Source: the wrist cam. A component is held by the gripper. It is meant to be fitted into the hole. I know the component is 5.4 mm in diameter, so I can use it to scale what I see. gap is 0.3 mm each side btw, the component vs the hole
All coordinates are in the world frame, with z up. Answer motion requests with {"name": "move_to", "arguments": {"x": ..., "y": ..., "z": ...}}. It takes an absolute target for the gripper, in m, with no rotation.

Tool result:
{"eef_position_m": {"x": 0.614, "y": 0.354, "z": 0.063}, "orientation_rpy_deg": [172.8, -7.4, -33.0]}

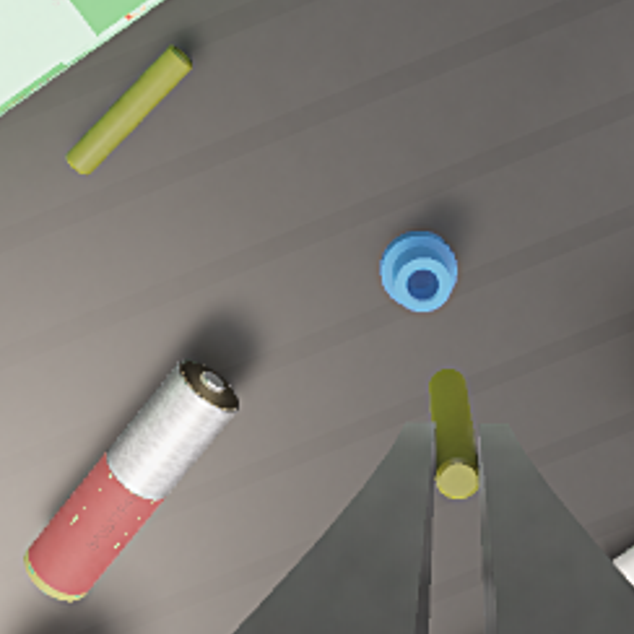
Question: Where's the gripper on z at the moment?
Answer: 0.063 m

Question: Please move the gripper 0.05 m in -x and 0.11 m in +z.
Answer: {"name": "move_to", "arguments": {"x": 0.564, "y": 0.354, "z": 0.173}}
